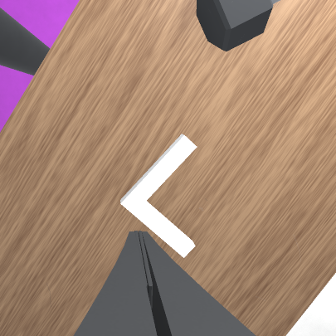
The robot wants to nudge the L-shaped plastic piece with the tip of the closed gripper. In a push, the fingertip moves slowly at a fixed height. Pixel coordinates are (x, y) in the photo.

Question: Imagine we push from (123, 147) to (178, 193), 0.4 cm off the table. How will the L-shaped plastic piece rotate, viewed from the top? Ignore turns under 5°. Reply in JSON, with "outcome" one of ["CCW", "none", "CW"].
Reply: {"outcome": "CW"}
